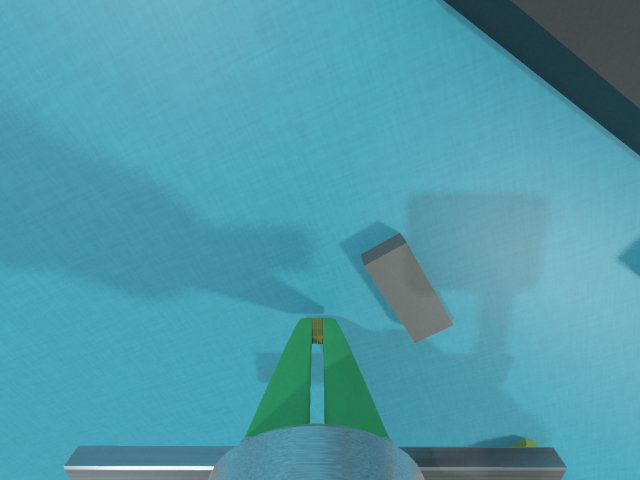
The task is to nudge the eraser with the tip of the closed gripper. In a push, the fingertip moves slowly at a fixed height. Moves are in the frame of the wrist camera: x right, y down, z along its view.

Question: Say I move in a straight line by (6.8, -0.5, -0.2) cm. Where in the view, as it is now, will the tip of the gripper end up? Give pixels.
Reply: (455, 312)

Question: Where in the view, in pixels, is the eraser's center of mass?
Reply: (407, 290)

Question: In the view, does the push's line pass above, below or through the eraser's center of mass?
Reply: Below it

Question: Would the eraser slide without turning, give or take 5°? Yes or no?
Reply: No
